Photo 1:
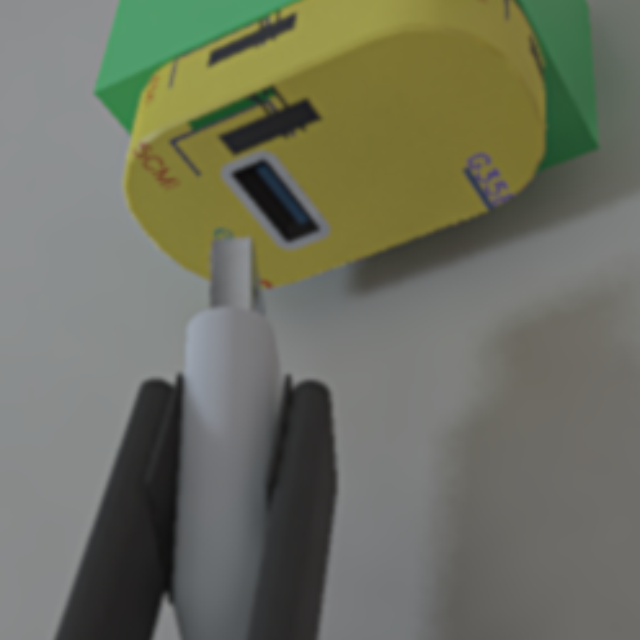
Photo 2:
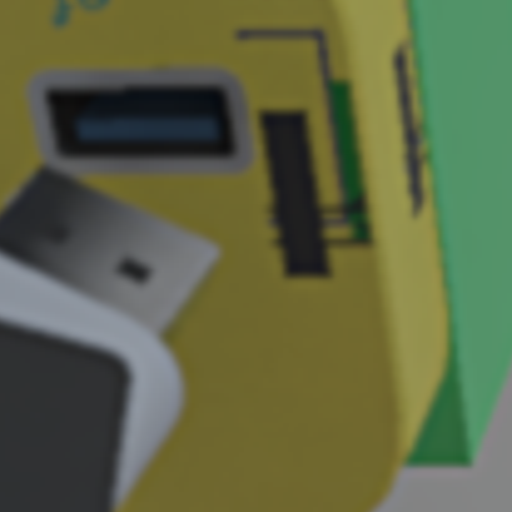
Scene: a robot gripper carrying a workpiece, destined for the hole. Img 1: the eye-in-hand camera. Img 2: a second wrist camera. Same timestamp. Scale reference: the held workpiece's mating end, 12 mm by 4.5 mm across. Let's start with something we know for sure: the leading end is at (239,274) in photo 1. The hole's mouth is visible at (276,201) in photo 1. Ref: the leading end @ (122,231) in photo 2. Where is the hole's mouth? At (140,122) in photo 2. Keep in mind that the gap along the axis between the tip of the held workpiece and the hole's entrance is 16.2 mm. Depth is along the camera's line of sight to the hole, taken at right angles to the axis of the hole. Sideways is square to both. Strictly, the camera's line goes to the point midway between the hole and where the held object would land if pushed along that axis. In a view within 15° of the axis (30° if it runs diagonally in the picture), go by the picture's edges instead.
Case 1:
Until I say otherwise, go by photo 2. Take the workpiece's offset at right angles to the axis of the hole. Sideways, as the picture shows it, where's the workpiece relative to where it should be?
Too far right
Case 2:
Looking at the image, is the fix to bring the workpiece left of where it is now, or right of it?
The fix is to bring it left.
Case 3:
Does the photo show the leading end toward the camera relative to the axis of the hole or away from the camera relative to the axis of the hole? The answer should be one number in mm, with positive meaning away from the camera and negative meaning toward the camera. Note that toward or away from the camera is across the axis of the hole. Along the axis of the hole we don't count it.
-3.1
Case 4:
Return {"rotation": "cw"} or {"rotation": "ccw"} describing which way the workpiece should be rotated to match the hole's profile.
{"rotation": "ccw"}
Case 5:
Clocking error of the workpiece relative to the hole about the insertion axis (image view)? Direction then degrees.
CW 27 deg
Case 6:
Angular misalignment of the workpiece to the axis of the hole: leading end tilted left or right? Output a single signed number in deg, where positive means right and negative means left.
2
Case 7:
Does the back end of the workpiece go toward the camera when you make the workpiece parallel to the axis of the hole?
yes
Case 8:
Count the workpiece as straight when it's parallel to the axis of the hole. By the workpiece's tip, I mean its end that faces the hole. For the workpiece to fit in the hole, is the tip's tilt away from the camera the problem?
No
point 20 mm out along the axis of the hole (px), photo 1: (259,321)
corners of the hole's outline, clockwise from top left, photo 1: (228,172), (265,157), (322,230), (287,243)
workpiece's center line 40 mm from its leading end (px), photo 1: (231,585)
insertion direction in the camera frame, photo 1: [0.00, -0.80, 0.60]
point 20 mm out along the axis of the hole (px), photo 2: (37,266)
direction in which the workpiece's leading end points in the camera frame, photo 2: [0.31, -0.59, 0.75]
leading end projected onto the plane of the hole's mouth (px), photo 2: (201,115)
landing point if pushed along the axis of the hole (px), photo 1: (254,178)
